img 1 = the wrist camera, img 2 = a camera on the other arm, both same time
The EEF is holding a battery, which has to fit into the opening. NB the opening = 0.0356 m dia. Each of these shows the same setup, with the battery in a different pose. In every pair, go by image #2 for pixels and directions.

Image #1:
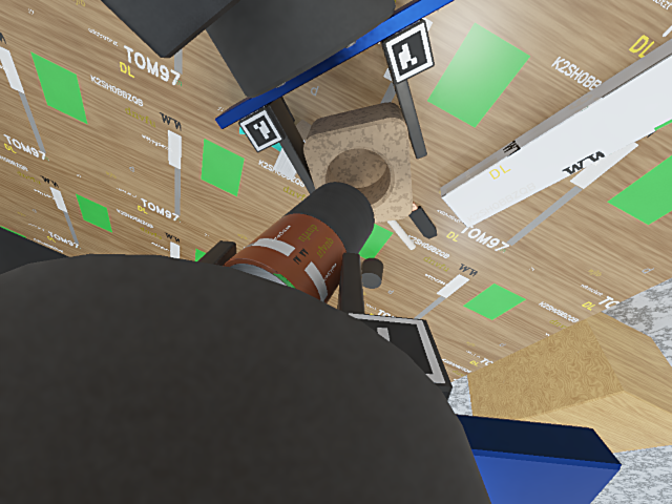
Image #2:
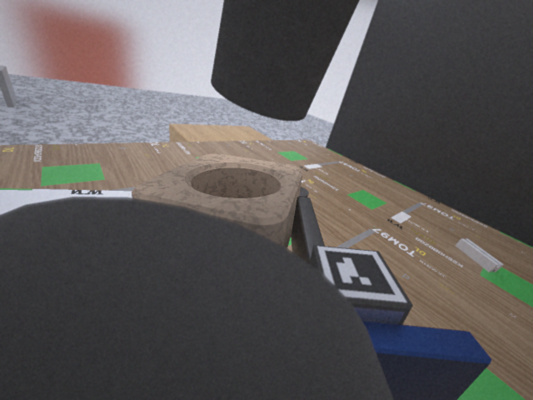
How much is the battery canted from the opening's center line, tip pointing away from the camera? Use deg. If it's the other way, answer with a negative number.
16

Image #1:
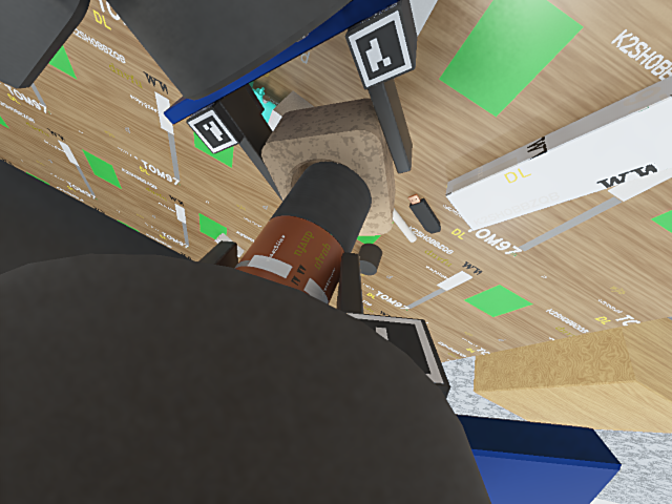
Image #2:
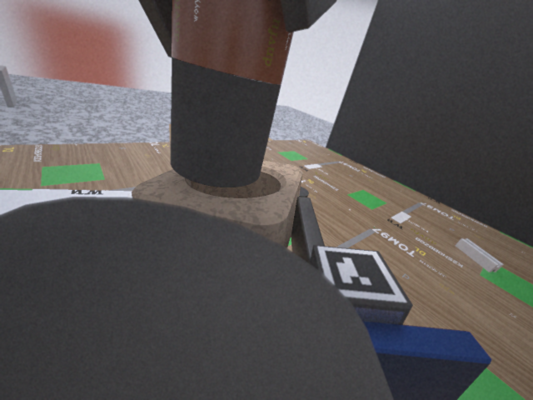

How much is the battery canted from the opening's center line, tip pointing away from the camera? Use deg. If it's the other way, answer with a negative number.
6

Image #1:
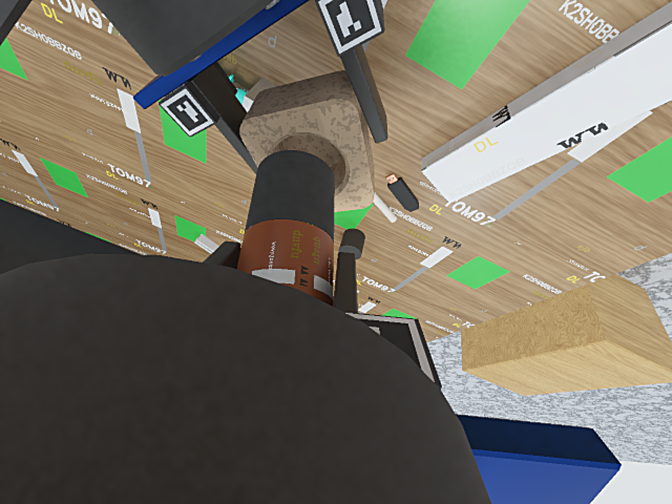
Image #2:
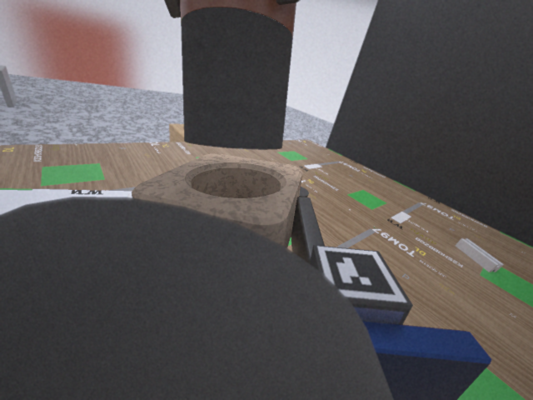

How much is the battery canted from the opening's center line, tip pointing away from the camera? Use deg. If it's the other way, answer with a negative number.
-8

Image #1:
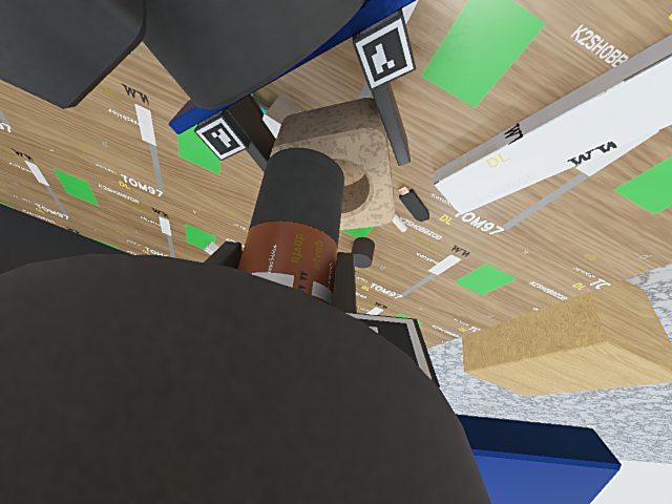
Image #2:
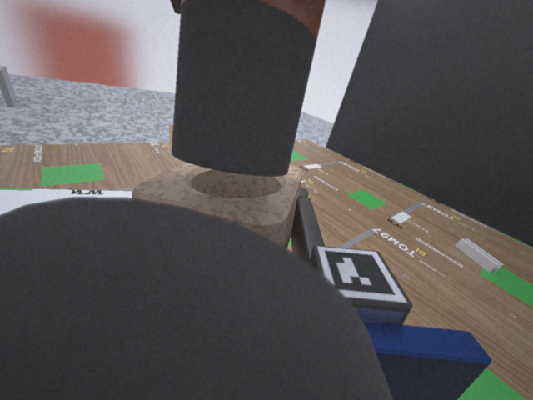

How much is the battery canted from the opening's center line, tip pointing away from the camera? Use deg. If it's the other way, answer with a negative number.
-8
